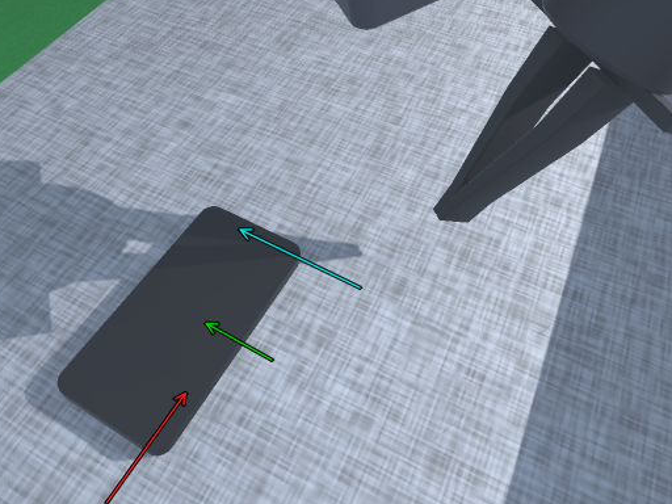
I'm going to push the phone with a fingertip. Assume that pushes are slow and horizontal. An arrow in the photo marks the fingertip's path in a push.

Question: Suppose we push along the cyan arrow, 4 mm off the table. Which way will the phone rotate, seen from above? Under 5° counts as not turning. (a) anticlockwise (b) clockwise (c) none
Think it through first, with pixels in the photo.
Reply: The push goes from [360, 287] to [240, 229].
In the photo, it goes mostly left.
The center of mass is at [188, 314].
The push's line passes above the center of mass.
Pushing left, above the center of mass, turns it counterclockwise.
Answer: a
